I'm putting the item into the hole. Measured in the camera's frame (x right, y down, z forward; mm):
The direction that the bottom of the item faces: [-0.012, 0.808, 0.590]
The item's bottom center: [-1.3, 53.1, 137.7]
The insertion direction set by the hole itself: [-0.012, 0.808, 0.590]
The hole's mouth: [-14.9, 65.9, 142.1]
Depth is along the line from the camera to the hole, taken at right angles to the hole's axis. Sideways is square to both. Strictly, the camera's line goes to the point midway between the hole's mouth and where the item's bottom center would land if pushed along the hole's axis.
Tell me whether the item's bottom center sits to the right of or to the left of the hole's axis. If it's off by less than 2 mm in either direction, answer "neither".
Right
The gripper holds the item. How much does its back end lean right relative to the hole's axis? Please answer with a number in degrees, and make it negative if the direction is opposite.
0
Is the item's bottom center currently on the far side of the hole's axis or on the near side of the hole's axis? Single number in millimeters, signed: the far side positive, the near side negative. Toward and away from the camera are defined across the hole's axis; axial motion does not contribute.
+2.9
